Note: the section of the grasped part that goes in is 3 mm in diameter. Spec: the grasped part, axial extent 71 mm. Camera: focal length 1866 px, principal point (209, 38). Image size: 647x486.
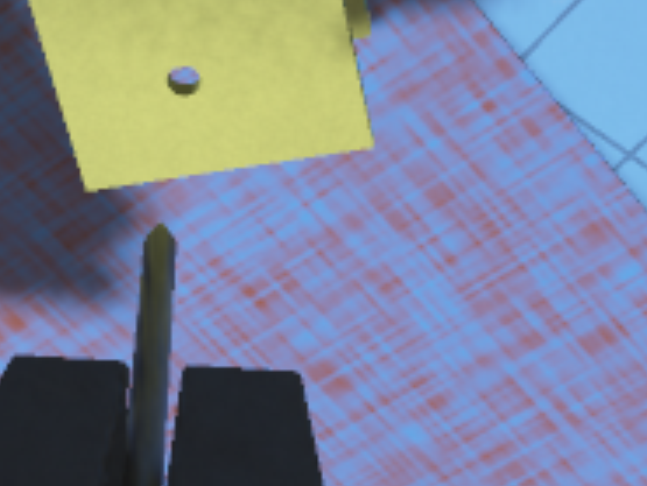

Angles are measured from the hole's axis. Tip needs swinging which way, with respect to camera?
Toward the camera.
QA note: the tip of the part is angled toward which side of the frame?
Left
